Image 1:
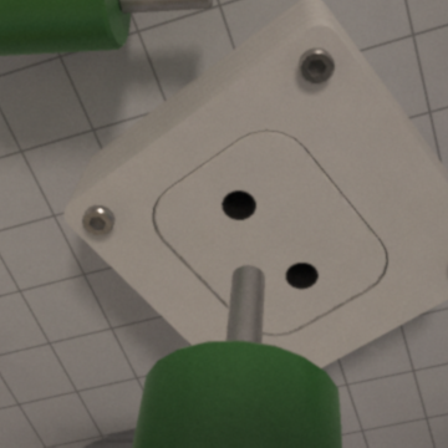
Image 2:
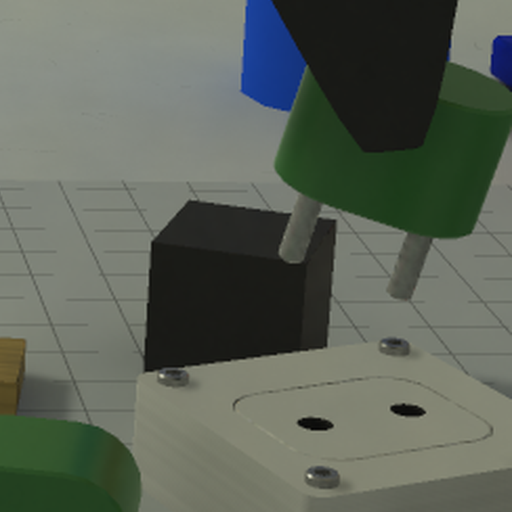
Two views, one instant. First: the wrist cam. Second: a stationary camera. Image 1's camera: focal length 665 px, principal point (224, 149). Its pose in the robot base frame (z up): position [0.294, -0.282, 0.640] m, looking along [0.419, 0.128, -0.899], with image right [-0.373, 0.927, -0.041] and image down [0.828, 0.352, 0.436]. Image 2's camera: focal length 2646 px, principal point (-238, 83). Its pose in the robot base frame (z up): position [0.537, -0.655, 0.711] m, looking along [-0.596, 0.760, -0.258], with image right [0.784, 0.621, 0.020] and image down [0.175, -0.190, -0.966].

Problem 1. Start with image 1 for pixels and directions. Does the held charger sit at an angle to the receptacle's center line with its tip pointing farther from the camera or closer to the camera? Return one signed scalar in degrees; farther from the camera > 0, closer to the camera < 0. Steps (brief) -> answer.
If it were straight, the held charger would be seen about 40° from end-on
It's seen about 54° from end-on
Its tail end leans 54 - 40 = 14° farther from the camera, so its tip points closer to the camera
Answer: -14
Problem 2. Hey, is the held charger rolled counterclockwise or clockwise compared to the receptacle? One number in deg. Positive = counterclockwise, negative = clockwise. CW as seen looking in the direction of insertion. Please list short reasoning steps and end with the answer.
Across its tip, its midline runs from (233, 316) to (263, 317)
Matched to the receptacle, that would run from (237, 321) to (260, 312)
So it's rolled about 38° clockwise
Answer: -38
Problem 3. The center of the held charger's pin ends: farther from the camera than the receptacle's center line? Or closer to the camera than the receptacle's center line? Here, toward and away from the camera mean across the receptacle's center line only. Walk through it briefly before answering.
Image 1: tip at (248, 316), receptacle at (271, 241)
Image 2: tip at (343, 277), receptacle at (361, 417)
Let g be the gap along the axis, d the offset away from image 1's camera, and s the offset to the right in image 1
s ≈ -3.8 mm
In image 1 it looks 10.5 mm out along the axis: 0.56 g + 0.83 d + 0.02 s = 10.5
In image 2 it looks 23.3 mm out along the axis: 0.93 g + 0.36 s = 23.3
Solving: g = 26.5 mm, d = -5.2 mm
Answer: Closer
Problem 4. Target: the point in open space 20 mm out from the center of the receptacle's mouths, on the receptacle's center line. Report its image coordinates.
(274, 314)
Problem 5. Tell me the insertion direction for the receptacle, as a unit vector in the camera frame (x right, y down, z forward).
[0.04, -0.44, 0.90]
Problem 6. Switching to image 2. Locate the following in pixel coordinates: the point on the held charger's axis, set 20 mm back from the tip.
(381, 172)
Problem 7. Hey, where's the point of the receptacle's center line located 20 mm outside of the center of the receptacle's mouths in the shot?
(370, 308)
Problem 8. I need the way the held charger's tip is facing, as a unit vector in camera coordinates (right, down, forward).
[-0.23, 0.90, 0.36]
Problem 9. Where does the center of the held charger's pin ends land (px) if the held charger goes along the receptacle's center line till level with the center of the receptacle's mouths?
(332, 421)
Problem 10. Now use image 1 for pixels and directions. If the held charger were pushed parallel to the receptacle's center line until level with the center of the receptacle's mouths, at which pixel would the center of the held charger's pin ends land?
(249, 218)
